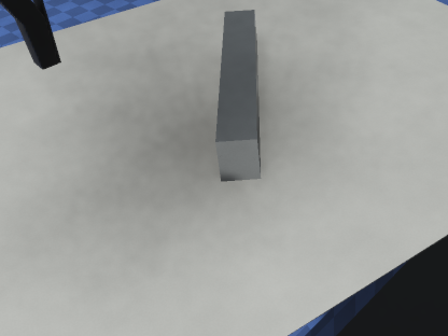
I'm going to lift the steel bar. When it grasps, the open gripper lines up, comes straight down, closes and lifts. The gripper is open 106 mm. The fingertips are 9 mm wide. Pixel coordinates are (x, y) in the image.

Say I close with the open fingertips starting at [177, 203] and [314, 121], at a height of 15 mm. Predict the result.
It slips out as the fingers close.
